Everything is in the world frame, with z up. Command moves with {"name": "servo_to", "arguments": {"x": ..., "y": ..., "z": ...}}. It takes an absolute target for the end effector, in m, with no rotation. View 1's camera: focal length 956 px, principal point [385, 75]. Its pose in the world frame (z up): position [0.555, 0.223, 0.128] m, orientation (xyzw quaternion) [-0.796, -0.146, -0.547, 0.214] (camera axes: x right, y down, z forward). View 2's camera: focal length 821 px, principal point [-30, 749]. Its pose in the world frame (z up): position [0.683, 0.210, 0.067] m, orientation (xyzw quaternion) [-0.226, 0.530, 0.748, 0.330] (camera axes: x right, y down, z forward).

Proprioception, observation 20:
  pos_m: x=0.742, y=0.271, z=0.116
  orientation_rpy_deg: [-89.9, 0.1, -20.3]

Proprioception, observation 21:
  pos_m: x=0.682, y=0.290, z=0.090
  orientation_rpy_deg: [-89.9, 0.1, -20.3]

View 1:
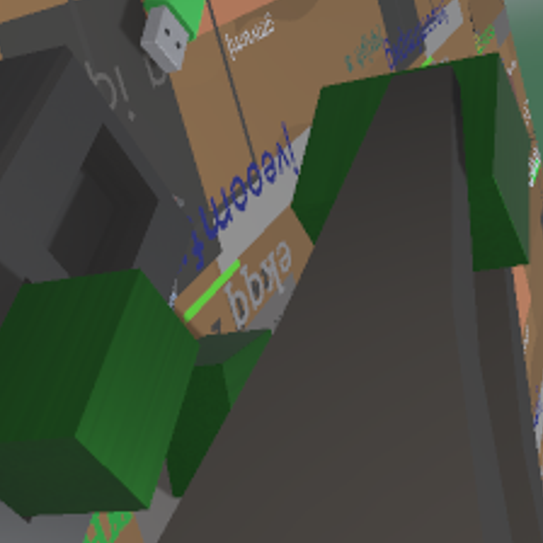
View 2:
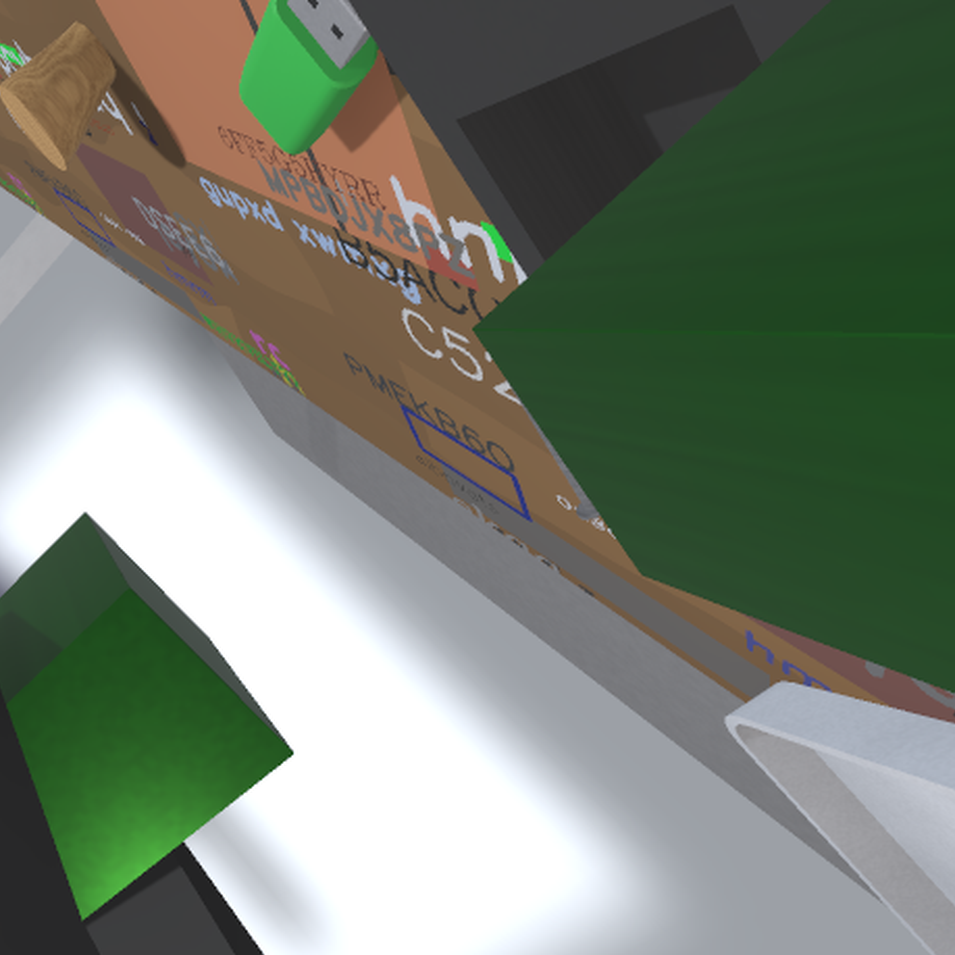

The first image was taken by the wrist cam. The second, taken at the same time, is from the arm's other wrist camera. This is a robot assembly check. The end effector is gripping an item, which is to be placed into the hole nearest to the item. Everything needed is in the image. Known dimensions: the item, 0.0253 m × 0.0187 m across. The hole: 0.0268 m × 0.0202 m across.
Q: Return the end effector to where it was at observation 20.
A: {"name": "servo_to", "arguments": {"x": 0.742, "y": 0.271, "z": 0.116}}
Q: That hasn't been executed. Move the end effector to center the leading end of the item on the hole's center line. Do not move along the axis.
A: {"name": "servo_to", "arguments": {"x": 0.682, "y": 0.290, "z": 0.090}}
